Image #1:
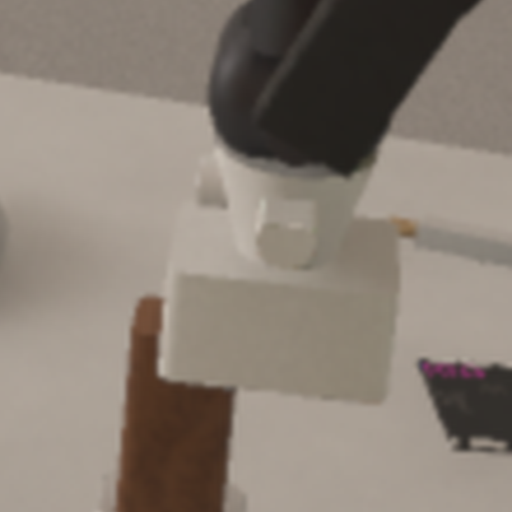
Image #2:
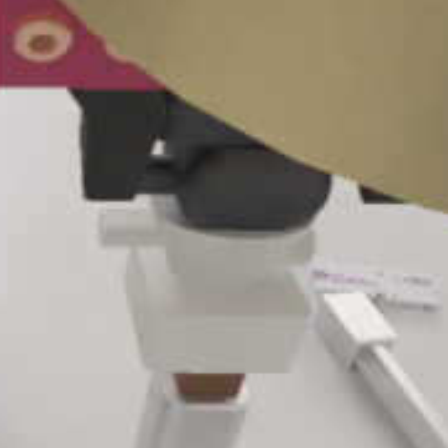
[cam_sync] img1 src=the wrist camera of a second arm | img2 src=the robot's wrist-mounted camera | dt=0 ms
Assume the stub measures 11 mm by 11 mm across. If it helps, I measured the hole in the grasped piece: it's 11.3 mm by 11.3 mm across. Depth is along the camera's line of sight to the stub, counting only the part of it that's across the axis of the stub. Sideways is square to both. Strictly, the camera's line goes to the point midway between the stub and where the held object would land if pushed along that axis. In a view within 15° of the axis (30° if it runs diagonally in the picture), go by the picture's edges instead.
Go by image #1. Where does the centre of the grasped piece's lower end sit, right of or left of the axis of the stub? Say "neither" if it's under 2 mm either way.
right

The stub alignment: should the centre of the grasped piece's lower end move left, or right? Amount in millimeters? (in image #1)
left, 8.9 mm

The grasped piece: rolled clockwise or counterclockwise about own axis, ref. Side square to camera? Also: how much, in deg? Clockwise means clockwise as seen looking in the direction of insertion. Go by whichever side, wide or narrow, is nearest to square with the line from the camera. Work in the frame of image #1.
0 deg

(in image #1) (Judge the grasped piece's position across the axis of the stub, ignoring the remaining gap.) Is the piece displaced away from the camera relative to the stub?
No

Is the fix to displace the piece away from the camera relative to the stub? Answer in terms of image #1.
Yes

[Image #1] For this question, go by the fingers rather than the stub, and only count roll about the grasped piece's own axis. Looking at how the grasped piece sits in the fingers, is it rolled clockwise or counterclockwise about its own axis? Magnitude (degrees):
0 deg
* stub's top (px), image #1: (188, 319)
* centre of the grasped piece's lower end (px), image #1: (275, 351)
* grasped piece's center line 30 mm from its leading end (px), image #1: (304, 60)
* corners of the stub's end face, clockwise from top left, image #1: (139, 294), (245, 306), (239, 345), (129, 332)
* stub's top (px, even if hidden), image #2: (228, 287)
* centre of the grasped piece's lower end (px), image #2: (201, 323)
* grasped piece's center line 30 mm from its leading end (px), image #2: (246, 153)
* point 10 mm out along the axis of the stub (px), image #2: (243, 238)
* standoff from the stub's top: 0.3 mm
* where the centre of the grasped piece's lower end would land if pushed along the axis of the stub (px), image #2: (201, 324)
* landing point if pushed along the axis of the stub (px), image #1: (275, 354)

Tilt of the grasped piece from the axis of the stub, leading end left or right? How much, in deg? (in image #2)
right, 1 deg
